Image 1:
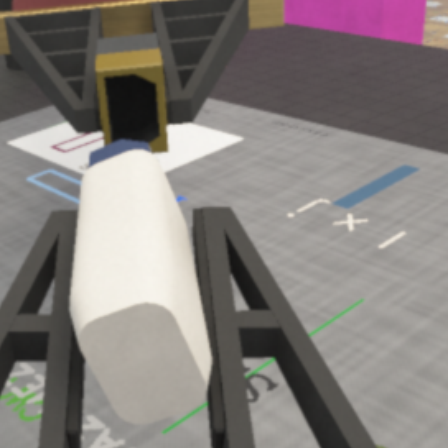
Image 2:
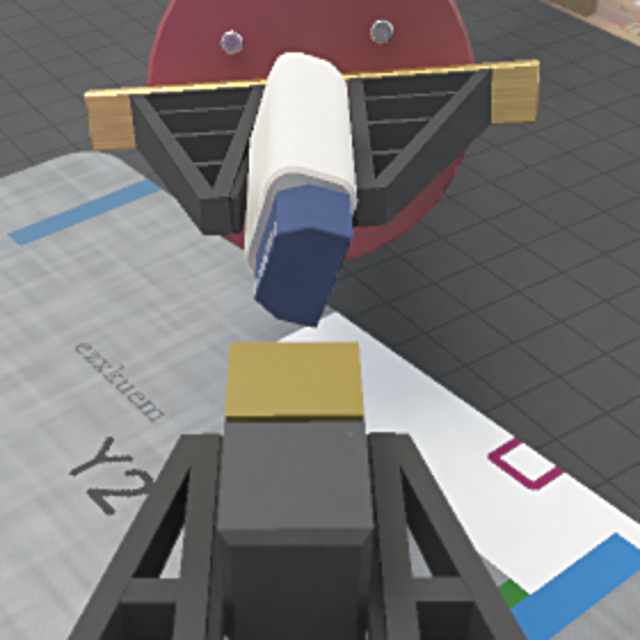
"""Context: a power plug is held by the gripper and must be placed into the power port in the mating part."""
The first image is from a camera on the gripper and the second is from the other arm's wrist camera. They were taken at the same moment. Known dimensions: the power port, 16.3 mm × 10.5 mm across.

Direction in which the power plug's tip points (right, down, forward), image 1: [0.00, -0.48, 0.88]
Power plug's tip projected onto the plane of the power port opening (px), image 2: (301, 423)
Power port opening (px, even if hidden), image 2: (294, 408)
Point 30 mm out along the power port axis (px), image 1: (137, 167)
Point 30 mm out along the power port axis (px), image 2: (293, 261)

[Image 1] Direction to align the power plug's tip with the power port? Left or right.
Right
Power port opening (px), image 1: (133, 112)

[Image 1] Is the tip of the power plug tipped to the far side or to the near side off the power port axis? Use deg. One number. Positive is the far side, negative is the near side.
0.0
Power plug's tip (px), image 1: (133, 179)
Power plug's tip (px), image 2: (299, 276)
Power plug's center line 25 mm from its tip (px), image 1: (137, 247)

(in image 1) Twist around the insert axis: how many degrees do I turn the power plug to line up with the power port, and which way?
17.4°, clockwise

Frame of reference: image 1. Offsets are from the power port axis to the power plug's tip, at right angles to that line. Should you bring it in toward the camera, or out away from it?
In toward the camera
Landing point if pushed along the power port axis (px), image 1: (130, 123)
